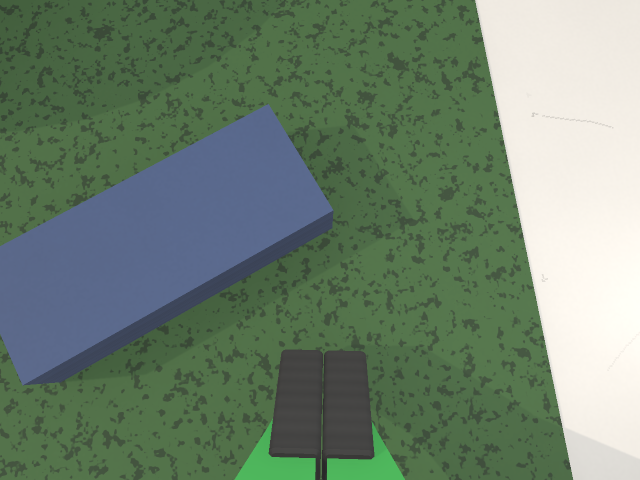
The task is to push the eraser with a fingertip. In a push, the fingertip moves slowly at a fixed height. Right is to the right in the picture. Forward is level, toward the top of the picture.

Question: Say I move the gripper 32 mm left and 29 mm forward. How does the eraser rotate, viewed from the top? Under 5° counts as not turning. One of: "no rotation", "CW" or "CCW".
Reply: CCW

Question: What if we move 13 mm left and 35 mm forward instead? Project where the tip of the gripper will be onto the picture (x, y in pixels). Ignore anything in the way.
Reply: (253, 180)

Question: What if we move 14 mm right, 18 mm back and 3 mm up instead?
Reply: (407, 475)

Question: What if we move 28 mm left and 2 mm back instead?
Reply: (163, 376)
